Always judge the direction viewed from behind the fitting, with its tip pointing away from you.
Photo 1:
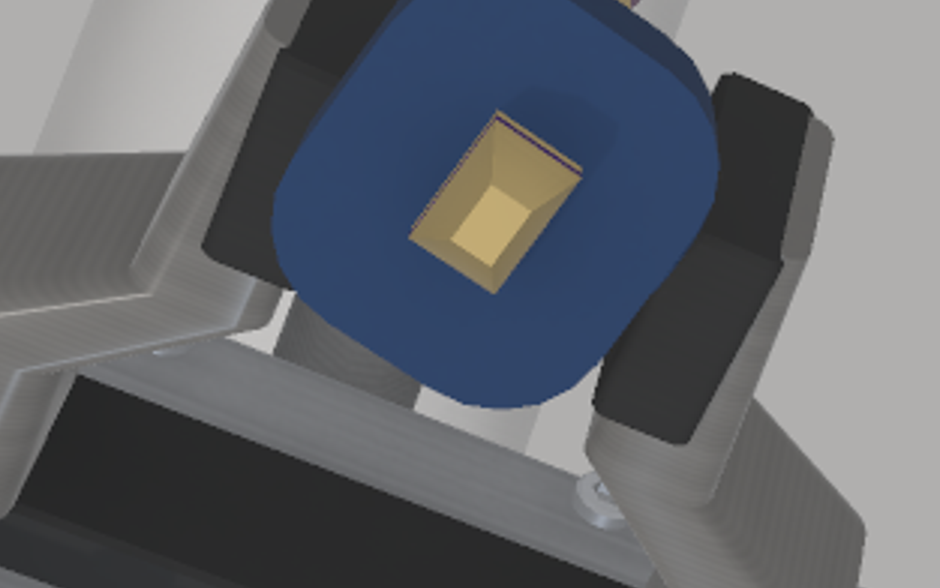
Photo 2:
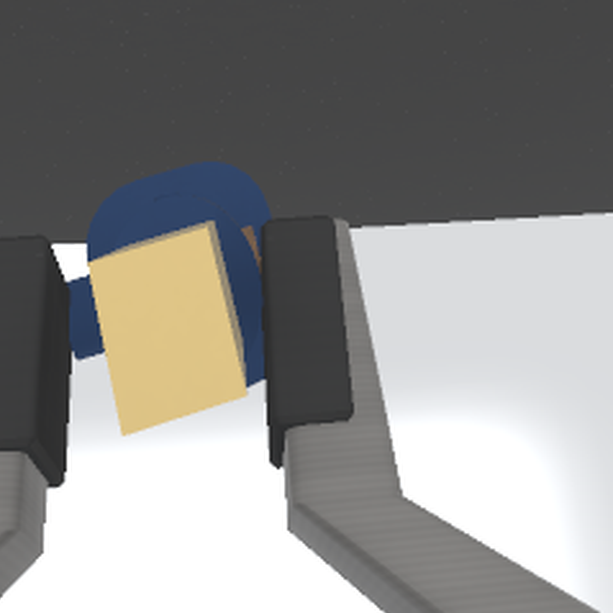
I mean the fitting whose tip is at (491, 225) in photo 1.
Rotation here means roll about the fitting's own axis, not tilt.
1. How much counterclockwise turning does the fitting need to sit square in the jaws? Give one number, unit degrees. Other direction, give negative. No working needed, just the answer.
-12.1
